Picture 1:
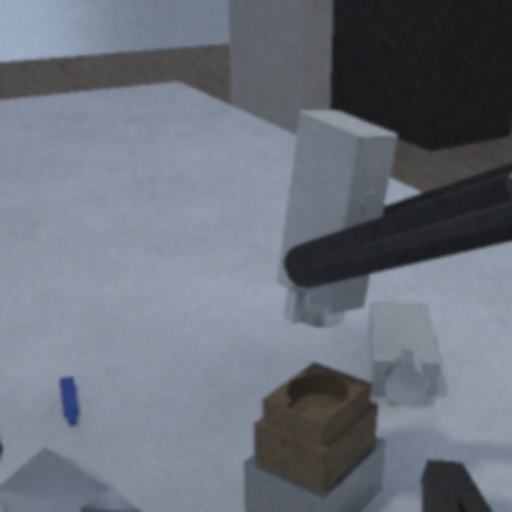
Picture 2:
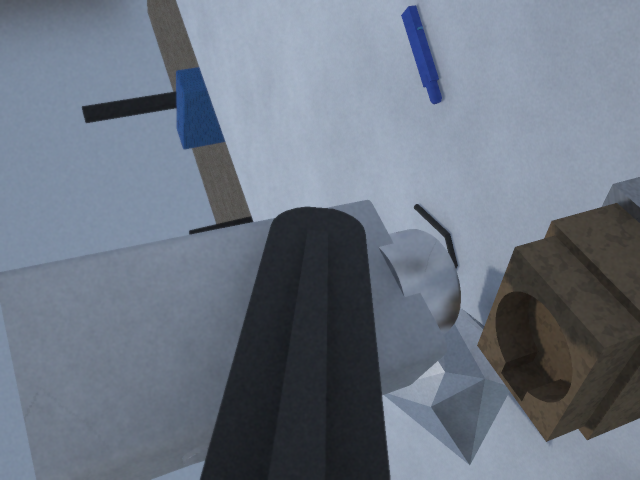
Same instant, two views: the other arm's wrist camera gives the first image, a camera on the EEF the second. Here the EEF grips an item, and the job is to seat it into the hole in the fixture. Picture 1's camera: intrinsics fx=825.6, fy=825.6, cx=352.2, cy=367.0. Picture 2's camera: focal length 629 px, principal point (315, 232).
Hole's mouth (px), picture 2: (530, 346)
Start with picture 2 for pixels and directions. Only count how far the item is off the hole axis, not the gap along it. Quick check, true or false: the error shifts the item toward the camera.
True
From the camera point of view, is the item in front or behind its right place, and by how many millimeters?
In front, 6 mm
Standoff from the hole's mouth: 19 mm
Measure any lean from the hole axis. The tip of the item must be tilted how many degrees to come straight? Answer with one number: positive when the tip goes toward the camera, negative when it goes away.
+8°
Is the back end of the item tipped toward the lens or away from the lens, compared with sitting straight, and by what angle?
Toward the lens, 8°
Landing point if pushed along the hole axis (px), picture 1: (315, 363)
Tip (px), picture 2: (426, 281)
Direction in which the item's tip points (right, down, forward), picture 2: [0.88, -0.19, 0.44]
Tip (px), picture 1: (316, 315)
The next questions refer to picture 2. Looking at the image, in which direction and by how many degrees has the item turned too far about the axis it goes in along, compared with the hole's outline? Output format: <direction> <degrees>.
clockwise 16
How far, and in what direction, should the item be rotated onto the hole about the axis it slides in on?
16 degrees counterclockwise
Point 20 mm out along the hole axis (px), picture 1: (319, 338)
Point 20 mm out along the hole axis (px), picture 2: (438, 378)
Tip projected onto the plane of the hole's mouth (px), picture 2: (517, 255)
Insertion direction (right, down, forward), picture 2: [0.92, -0.23, 0.31]
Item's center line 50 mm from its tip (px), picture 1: (340, 171)
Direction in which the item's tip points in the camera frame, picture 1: [-0.17, 0.87, 0.46]
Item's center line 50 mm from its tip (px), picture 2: (137, 362)
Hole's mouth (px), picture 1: (318, 391)
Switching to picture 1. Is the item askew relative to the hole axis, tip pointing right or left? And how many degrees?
Left, 7°
